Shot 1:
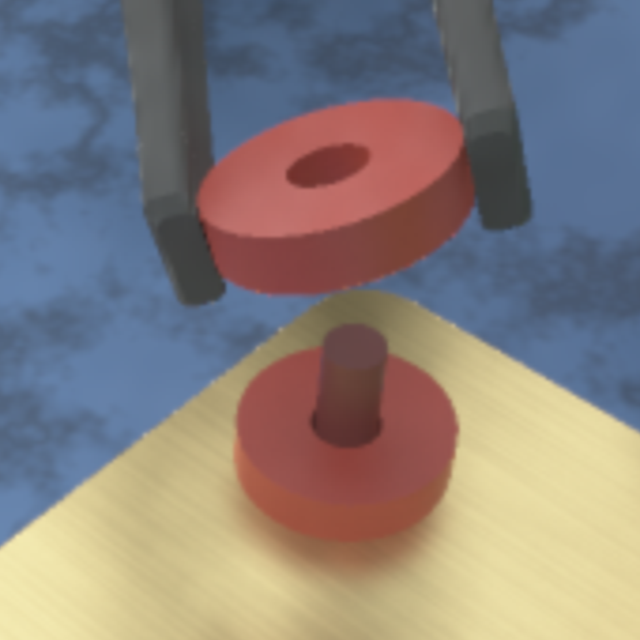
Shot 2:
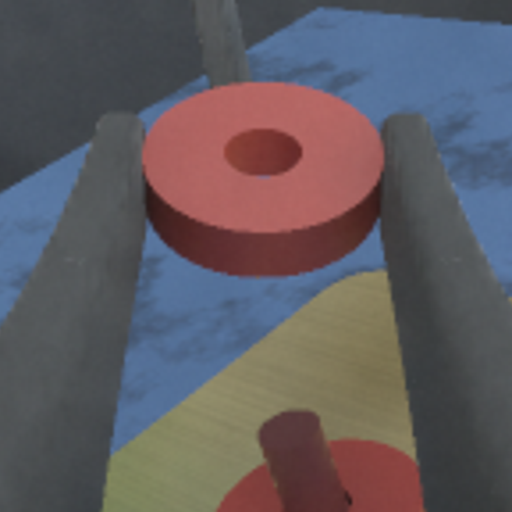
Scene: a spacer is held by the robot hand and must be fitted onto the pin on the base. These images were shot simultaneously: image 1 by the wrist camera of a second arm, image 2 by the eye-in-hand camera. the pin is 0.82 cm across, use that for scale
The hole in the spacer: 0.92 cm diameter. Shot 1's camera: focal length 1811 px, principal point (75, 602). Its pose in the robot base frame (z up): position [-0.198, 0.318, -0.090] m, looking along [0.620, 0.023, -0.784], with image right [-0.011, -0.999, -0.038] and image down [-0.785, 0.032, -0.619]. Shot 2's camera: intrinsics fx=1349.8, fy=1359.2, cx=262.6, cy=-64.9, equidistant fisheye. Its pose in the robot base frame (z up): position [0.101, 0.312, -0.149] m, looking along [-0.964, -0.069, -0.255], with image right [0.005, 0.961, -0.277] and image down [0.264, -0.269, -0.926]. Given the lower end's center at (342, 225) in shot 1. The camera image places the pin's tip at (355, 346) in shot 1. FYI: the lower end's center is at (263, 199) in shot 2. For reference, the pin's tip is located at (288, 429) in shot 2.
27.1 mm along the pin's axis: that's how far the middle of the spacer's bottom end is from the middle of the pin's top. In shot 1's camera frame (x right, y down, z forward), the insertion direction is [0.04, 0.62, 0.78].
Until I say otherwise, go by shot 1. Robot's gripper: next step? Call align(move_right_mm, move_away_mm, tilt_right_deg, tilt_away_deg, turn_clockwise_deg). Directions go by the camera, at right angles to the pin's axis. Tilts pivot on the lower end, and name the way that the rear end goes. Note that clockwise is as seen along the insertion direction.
align(2.9, 10.1, 18, -11, 0)
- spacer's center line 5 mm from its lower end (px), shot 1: (332, 184)
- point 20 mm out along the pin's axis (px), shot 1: (369, 218)
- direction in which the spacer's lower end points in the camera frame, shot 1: [0.31, 0.75, 0.58]
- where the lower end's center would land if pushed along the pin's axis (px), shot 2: (321, 378)
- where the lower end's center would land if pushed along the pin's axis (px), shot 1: (325, 402)
